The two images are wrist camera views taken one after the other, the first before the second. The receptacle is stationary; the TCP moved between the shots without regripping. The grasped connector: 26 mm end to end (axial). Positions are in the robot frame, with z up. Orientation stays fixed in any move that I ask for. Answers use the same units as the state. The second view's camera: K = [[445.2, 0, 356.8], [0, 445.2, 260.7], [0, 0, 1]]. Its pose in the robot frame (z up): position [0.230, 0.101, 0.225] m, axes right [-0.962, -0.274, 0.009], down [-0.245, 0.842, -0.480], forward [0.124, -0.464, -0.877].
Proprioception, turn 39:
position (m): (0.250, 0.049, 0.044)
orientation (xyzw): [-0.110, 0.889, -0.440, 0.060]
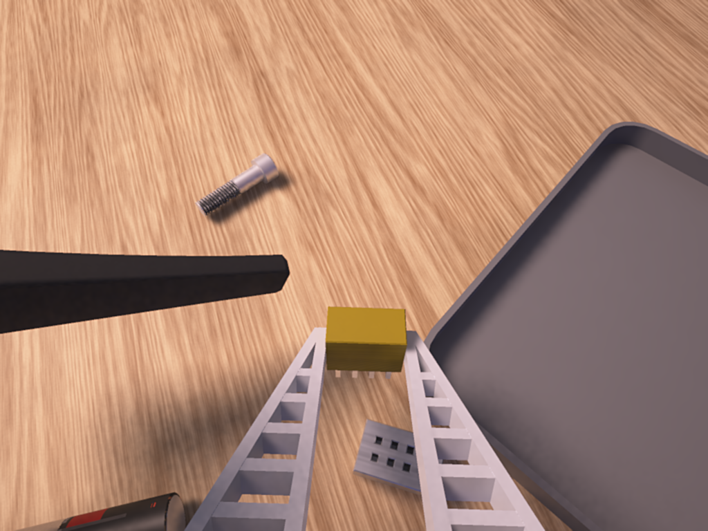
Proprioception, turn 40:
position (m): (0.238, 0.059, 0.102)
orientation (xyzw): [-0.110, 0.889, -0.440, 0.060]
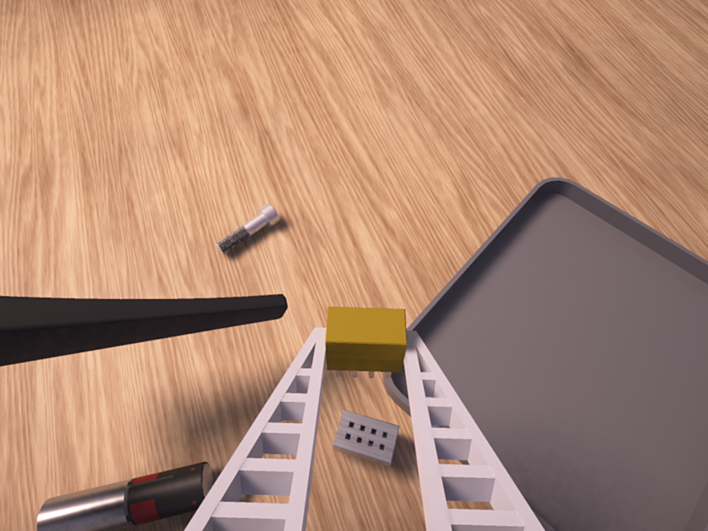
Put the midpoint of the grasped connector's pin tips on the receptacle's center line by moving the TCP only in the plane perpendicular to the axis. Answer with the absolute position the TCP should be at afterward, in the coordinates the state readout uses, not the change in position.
(0.232, 0.069, 0.102)

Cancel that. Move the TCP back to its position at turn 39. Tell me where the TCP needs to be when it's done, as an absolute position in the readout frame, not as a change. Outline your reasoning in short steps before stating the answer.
Now at (0.238, 0.059, 0.102)
Move by (0.012, -0.010, -0.058)
x: 0.238 + 0.012 = 0.250
y: 0.059 - 0.010 = 0.049
z: 0.102 - 0.058 = 0.044
Answer: (0.250, 0.049, 0.044)

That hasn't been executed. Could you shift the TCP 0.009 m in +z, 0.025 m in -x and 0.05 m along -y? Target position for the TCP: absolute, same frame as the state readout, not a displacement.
(0.213, 0.009, 0.111)
